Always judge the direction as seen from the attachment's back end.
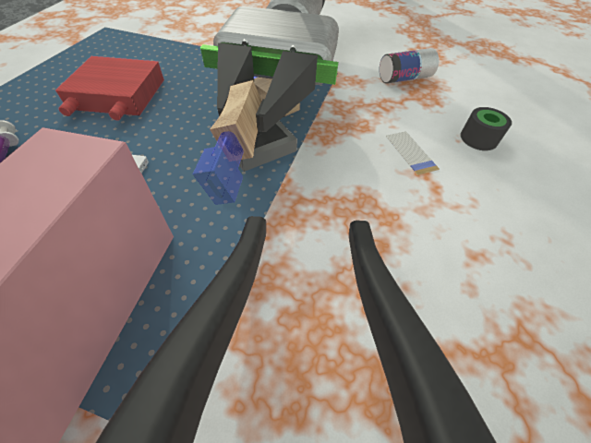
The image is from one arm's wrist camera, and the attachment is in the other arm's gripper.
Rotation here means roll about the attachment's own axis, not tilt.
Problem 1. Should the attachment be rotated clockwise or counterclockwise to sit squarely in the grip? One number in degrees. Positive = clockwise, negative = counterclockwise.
-19
